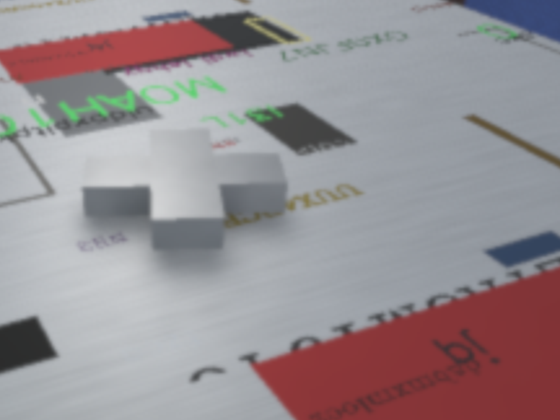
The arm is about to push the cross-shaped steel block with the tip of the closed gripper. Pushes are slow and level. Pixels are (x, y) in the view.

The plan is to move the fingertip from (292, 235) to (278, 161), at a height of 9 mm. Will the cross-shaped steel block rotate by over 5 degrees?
Yes.
